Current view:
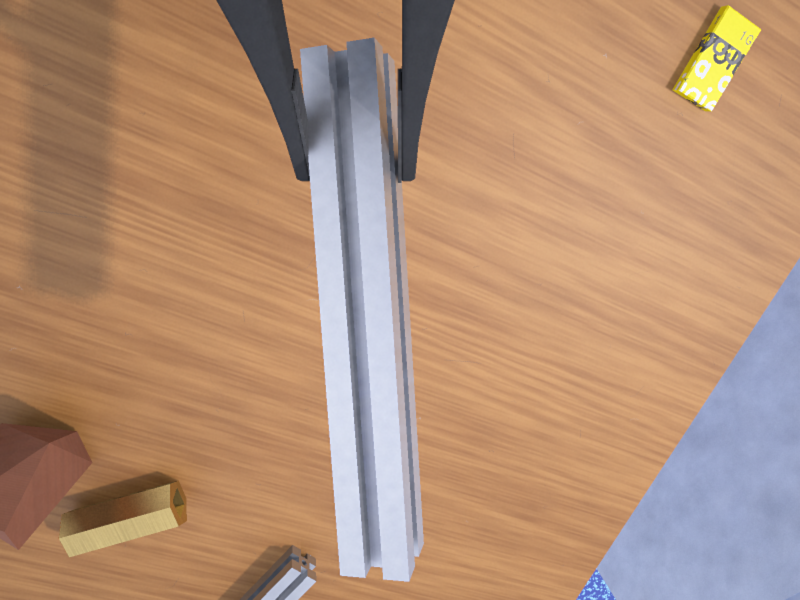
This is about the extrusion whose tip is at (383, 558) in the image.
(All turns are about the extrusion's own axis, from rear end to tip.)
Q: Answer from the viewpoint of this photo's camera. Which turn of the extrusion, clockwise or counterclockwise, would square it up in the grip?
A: Counterclockwise

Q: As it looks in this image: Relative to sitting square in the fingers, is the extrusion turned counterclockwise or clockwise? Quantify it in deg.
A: 13.9° clockwise

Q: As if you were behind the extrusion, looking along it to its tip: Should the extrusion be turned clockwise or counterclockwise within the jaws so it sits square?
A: Counterclockwise

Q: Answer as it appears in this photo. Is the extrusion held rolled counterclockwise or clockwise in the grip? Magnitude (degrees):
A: 13.9° clockwise
